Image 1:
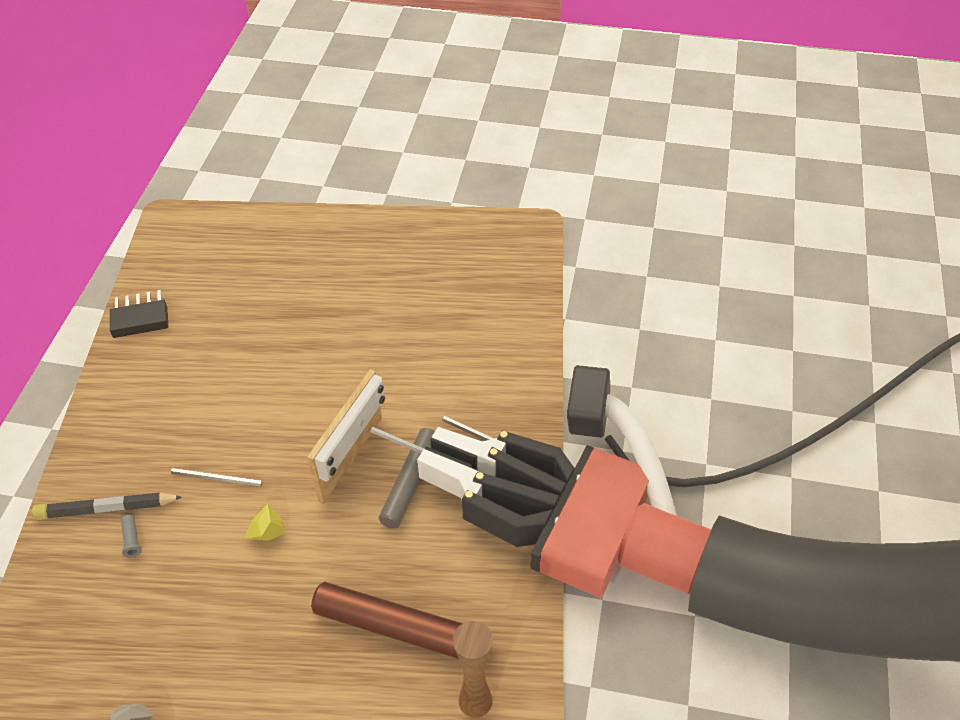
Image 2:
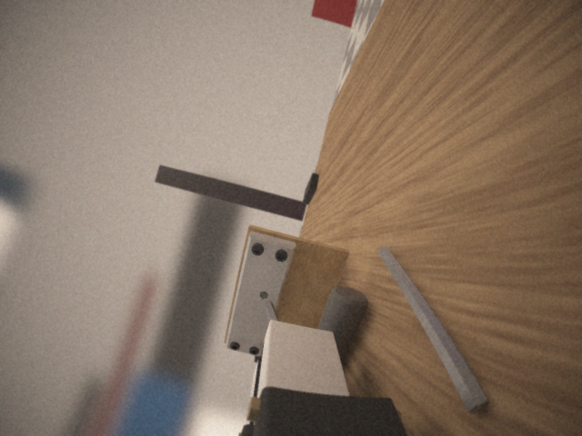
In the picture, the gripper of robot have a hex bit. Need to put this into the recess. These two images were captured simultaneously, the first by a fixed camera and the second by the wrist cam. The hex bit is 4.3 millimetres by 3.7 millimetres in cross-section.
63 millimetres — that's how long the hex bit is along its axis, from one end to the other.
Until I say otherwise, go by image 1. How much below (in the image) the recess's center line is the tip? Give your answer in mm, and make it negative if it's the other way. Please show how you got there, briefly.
Tip at x=371, y=429, recess at x=362, y=423
Gap along the axis ≈ 6.3 mm
Pushed straight in, it lands at x=362, y=425
Its miss has a component of 2.5 px toward the bottom of the picture
Scale that way ≈ 1.54 px/mm
Offset = 2.5 / 1.54 = 1.6 mm
=> 1.6
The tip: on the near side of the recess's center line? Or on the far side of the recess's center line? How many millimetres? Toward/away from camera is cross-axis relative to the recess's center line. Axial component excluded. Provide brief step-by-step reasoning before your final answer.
Image 1: tip at x=371, y=429, recess at x=362, y=423
Image 2: tip at x=268, y=303, recess at x=264, y=295
Let g be the gap along the axis, d the offset away from image 1's camera, and s the offset downward in image 1
s ≈ 1.6 mm
In image 1 it looks 6.8 mm out along the axis: 0.93 g + 0.37 d = 6.8
In image 2 it looks 2.8 mm across the axis (right is positive): 0.9 d + 0.44 s = 2.8
Solving: g = 6.4 mm, d = 2.3 mm
=> far side, 2.3 mm
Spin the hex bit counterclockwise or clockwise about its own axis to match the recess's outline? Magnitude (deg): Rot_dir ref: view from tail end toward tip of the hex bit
Hard to tell from this view: somewhere between 17° clockwise and 14° counterclockwise. I'd look again from closer, or from another side.
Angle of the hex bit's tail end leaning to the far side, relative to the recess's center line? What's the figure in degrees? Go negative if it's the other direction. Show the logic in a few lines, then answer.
If it were straight, the hex bit would be seen about 69° from end-on
It's seen about 84° from end-on
Its tail end leans 84 - 69 = 15° to the far side, so its tip points to the near side
=> 15
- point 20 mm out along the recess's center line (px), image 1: x=389, y=433
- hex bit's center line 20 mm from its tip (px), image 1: x=399, y=441
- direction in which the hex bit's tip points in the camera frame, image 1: [-0.92, -0.39, 0.04]
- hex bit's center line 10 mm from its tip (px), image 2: x=272, y=314
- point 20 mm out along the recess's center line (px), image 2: x=259, y=318
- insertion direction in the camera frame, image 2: [0.00, -0.26, 0.97]
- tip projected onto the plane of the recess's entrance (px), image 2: x=269, y=297
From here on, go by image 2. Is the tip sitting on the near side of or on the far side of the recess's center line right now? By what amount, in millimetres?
far side, 0.5 mm
